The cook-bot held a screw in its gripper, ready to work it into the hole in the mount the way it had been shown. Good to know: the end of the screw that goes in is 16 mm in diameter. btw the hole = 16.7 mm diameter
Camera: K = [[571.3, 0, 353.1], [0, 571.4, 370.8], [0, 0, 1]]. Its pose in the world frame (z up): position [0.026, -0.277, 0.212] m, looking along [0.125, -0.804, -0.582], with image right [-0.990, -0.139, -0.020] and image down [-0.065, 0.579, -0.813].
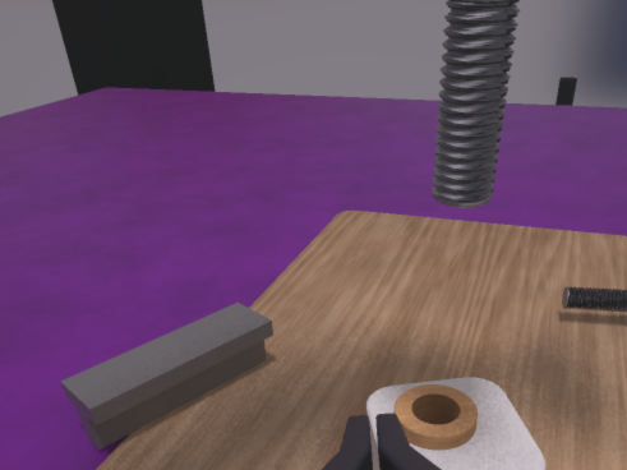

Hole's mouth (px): (435, 408)
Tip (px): (461, 195)
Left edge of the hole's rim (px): (411, 406)
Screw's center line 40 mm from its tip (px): (481, 15)
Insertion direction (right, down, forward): [0.02, 0.81, 0.58]
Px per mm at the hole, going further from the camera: 1.8
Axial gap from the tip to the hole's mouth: 76.1 mm
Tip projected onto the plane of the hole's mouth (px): (440, 420)
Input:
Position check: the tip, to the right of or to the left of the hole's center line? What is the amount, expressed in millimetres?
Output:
Right, 2.1 mm
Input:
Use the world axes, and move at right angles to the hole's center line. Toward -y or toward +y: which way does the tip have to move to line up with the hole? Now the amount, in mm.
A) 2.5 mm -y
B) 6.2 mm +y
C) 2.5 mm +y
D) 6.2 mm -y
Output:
D
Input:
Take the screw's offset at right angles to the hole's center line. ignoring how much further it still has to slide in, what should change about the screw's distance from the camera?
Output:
make it farther
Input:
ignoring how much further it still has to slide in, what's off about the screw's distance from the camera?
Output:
it's too close
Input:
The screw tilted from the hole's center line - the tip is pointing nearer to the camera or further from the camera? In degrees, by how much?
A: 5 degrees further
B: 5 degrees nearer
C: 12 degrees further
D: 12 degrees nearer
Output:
A
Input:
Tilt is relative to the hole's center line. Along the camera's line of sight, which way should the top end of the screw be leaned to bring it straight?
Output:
Away from the camera
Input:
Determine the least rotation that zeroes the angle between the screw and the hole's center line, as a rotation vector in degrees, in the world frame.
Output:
[5, 1, 0]
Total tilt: 5 degrees
